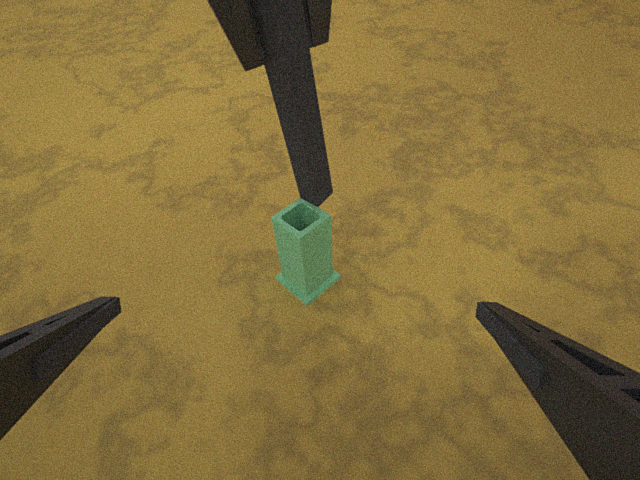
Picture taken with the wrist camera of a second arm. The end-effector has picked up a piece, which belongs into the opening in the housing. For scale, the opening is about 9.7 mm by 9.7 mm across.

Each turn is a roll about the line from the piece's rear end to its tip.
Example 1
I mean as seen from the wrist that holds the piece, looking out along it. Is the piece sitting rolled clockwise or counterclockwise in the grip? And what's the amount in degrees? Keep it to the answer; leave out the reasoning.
27.2° counterclockwise

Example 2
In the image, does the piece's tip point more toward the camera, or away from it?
away
